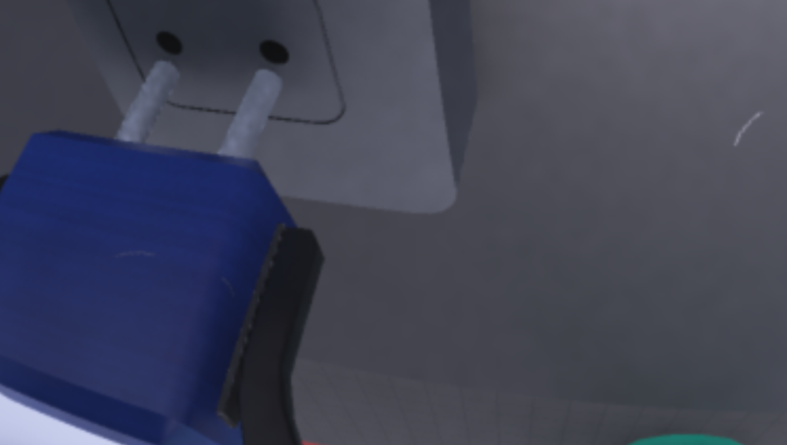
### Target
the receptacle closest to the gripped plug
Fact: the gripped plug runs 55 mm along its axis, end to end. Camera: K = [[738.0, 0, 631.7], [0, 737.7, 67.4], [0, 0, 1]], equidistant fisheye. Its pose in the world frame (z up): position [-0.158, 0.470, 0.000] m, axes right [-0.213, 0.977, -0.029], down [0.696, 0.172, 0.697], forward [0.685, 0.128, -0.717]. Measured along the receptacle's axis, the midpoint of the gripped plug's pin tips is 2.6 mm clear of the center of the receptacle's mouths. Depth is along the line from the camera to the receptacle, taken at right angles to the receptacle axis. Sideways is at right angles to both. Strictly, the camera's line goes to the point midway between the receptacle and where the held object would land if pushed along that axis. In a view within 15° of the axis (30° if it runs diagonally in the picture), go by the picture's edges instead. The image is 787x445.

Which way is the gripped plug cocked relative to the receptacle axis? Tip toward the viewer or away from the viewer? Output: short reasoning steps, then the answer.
Tip at (217, 72)
50 mm back along its center line: (82, 386)
If it were straight, that would be at (77, 379)
The difference has a component of 4.8 px away from the viewer
At about 1.48 px/mm, that's 4.8 / 1.48 = 3.2 mm
Its back end leans asin(3.2 / 50) = 4° that way, so its tip points toward the viewer
So: toward
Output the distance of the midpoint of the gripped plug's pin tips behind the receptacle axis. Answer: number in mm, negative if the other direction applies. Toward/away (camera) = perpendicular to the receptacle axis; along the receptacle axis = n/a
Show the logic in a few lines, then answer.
Tip at (217, 72), receptacle at (219, 47)
Gap along the axis ≈ 2.6 mm
Pushed straight in, it lands at (224, 60)
Its miss has a component of 8.3 px away from the viewer
Scale that way ≈ 4.0 px/mm
Offset = 8.3 / 4.0 = 2.1 mm
So: 2.1
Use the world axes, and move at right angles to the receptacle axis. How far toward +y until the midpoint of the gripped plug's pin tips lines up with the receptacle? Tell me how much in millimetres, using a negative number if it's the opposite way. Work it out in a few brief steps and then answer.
Move to the right ≈ -1.5 mm, along [0.52, 0.86, 0.00]
Move away from the viewer ≈ -2.1 mm, along [0.86, -0.52, 0.00]
y: -1.5 × 0.86 + -2.1 × -0.52 = -0.2 mm
So: -0.2
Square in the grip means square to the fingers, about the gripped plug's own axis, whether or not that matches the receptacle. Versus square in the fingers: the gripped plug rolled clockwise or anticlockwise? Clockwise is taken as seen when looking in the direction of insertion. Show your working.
Across its tip, its midline runs from (158, 67) to (282, 78)
Square in the fingers, that would run from (157, 63) to (283, 81)
So it's rolled about 4° anticlockwise
So: anticlockwise
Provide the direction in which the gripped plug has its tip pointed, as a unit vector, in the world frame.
[-0.07, 0.02, -1.00]
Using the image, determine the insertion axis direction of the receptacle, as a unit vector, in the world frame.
[0.00, 0.00, -1.00]
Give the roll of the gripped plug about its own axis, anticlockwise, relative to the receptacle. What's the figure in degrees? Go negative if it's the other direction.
3
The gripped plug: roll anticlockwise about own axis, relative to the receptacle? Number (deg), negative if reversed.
3
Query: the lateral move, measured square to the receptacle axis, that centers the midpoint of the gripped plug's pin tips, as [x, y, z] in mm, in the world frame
[-2.6, -0.3, 0.0]
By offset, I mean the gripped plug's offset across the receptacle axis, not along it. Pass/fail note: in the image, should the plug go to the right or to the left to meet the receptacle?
To the left
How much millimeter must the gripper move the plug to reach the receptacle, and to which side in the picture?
1.5 mm to the left
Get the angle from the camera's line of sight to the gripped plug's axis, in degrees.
58 degrees
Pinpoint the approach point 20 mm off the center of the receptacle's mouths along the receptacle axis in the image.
(163, 150)
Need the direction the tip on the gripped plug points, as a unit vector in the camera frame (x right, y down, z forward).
[0.06, -0.74, 0.67]
